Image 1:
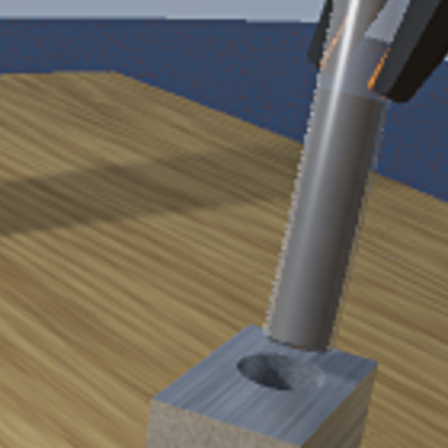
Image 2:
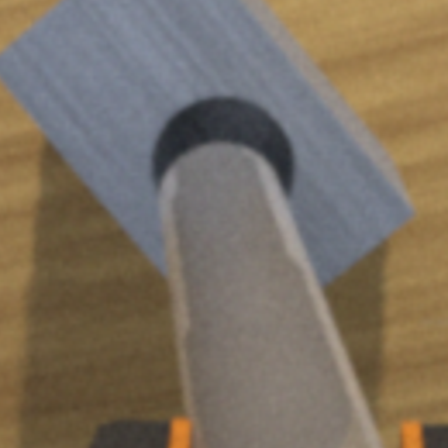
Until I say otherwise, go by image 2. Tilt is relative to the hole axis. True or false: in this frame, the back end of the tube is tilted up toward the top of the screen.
False
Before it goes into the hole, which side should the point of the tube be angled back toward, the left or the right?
It should be angled back toward the right.
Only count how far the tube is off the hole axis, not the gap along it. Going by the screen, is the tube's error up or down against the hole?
The error is down on the screen.
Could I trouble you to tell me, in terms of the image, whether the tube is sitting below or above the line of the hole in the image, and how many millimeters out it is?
Below, 3.0 mm
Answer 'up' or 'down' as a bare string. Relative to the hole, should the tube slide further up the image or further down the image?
up
